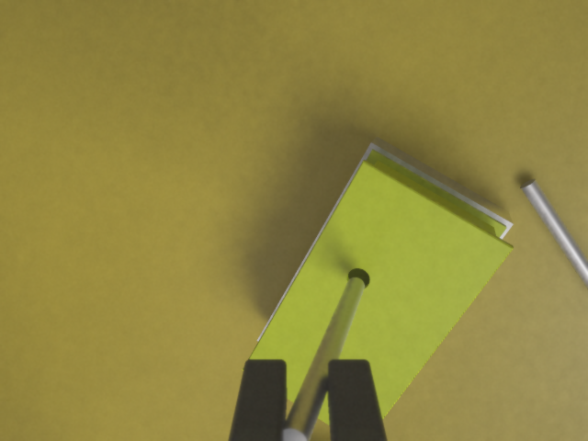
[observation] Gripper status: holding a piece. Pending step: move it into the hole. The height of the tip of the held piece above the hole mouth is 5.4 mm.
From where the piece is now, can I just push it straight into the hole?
Yes. It's lined up and straight, so slide it straight in.

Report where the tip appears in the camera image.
[355, 285]

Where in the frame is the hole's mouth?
[358, 279]

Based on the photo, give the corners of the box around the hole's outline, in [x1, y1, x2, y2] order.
[346, 268, 369, 289]

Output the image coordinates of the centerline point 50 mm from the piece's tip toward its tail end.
[320, 372]

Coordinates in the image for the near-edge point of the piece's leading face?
[358, 278]

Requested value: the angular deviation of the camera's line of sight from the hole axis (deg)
25°

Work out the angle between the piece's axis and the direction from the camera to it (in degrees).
25°

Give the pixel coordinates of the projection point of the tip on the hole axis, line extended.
[355, 285]

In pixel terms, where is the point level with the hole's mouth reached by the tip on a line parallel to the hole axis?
[358, 279]

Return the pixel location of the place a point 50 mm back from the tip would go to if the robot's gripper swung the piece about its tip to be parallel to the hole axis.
[320, 371]
